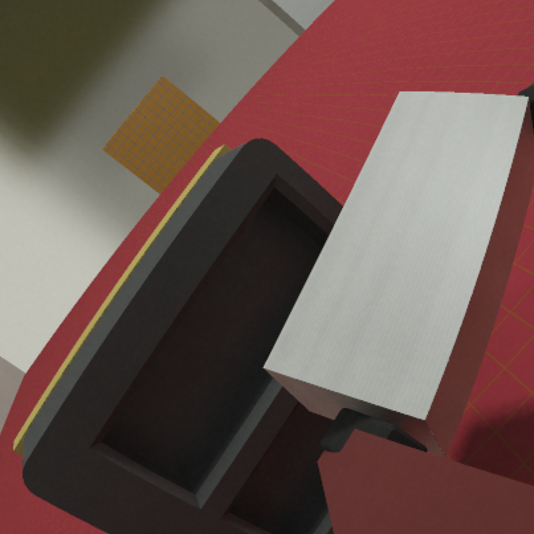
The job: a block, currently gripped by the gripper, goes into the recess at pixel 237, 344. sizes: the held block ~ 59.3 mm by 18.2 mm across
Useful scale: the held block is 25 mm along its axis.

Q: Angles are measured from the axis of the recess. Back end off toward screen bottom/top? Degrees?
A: Toward screen bottom, 4°
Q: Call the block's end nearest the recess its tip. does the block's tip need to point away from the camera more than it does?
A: yes
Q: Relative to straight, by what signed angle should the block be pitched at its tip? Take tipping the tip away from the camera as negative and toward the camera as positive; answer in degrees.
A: -29°
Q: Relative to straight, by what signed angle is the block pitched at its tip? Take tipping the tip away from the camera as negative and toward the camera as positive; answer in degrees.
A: +29°
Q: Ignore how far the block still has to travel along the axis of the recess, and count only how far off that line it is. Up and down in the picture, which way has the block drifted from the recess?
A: Up
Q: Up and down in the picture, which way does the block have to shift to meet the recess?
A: Down
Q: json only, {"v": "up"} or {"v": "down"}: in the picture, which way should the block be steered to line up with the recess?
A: {"v": "down"}
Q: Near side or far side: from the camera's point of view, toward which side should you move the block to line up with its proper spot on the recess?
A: Near side
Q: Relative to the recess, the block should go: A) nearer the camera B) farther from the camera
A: A
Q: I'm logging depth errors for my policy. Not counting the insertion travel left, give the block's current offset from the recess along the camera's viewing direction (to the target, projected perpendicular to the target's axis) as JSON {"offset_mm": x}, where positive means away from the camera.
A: {"offset_mm": 9.3}
